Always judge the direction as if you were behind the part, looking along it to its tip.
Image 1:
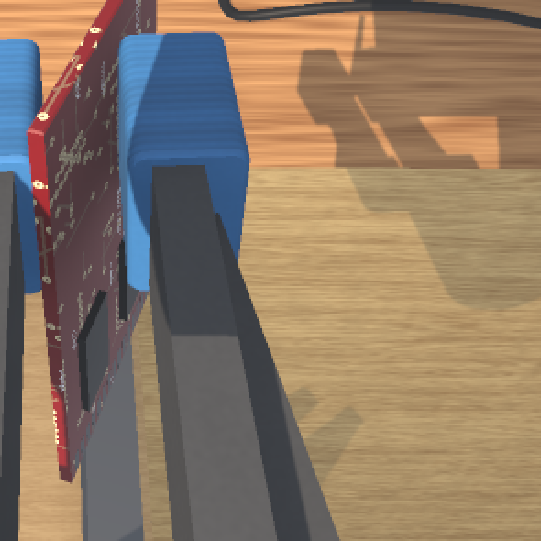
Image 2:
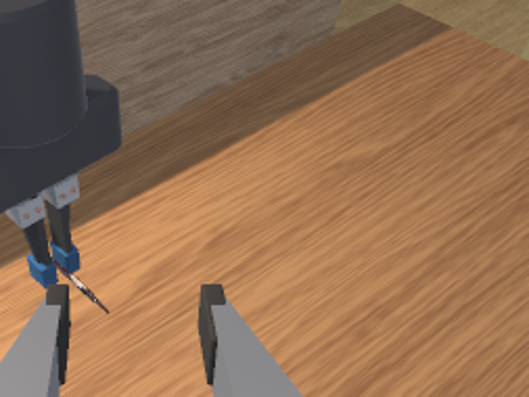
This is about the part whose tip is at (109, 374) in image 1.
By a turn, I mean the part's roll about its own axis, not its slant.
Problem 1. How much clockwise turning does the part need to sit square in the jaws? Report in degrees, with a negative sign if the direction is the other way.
-22
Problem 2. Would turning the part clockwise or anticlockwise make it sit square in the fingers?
anticlockwise
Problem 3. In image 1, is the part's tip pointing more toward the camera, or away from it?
away
